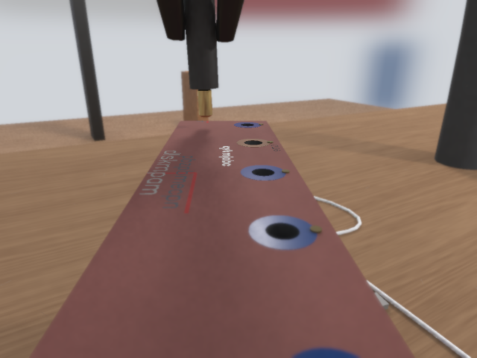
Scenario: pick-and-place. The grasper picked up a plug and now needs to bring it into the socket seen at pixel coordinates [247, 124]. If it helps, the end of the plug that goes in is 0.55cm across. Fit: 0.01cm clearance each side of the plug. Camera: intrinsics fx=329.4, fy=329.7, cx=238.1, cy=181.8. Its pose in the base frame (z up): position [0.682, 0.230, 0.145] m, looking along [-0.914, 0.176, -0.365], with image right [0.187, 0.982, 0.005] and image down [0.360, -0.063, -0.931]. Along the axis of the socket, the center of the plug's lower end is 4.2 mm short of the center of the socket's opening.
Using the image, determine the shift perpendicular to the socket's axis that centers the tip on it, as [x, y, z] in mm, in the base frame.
[-1.3, 17.4, 0.0]
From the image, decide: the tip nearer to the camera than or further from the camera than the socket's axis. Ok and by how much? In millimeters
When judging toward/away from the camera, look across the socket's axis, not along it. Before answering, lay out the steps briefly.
Tip at [205, 116], socket at [247, 124]
Gap along the axis ≈ 4.2 mm
Pushed straight in, it lands at [206, 127]
Its miss has a component of 2.0 px nearer to the camera
Scale that way ≈ 0.5 px/mm
Offset = 2.0 / 0.5 = 4.0 mm
Answer: nearer, 4.0 mm
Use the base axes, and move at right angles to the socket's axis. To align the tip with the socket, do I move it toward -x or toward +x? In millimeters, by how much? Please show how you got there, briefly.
Move to the right ≈ 16.9 mm, along [0.15, 0.99, 0.00]
Move further from the camera ≈ 4.0 mm, along [-0.99, 0.15, 0.00]
x: 16.9 × 0.15 + 4.0 × -0.99 = -1.4 mm
Answer: -x, 1.4 mm
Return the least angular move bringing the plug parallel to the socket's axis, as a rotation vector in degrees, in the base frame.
[-2, 0, 0]
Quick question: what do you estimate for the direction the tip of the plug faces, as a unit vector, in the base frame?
[0.00, 0.03, -1.00]
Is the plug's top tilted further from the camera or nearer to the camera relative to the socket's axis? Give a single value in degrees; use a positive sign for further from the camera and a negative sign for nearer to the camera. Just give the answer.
0
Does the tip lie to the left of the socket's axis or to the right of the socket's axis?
left
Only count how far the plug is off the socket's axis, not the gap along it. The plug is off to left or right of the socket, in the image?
Left
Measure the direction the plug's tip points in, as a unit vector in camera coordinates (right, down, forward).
[0.02, 0.93, 0.37]
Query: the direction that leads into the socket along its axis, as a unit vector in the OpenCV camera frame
[-0.01, 0.93, 0.37]
